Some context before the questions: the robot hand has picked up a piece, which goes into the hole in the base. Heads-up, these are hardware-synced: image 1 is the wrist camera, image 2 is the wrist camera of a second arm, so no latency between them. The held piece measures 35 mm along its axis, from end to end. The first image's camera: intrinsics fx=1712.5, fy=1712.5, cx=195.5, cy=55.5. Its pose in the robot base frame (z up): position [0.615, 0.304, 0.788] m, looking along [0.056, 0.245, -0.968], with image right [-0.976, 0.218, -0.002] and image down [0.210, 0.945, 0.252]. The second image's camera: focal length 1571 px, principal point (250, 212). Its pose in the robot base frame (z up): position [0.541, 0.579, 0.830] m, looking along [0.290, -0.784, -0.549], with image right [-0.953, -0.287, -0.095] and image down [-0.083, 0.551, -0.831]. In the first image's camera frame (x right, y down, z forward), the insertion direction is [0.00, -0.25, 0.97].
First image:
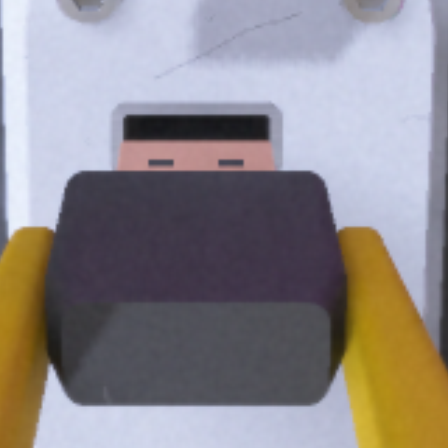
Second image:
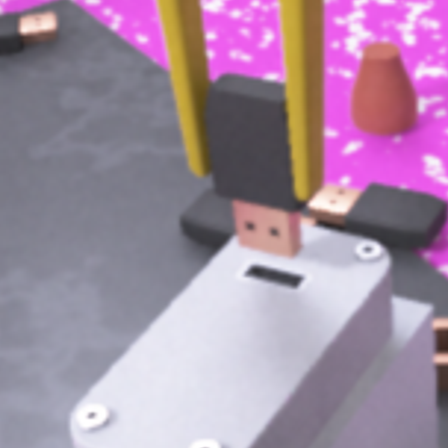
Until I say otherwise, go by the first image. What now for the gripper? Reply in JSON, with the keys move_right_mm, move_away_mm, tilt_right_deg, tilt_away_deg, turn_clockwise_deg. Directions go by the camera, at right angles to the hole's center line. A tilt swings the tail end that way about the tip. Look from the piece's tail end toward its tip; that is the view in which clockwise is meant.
{"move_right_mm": 0.1, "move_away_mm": 0.0, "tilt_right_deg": 0, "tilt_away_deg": 0, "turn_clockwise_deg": 0}
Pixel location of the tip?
(195, 167)
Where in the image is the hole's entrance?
(196, 141)
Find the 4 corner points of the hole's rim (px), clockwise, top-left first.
(123, 114), (270, 114), (269, 168), (123, 168)
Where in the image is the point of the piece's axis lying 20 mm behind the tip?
(195, 259)
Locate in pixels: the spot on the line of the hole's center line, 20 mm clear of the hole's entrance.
(196, 224)
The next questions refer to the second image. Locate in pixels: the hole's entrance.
(274, 276)
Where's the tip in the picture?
(270, 247)
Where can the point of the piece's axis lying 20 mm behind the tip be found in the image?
(261, 158)
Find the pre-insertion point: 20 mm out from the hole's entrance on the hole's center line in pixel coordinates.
(264, 189)
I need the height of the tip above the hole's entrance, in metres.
0.007 m
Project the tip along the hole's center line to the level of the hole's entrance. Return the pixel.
(273, 276)
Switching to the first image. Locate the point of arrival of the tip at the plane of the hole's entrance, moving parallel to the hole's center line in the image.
(196, 141)
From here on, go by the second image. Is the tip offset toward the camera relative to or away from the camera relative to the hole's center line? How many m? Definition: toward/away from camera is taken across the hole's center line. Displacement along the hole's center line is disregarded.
0.000 m
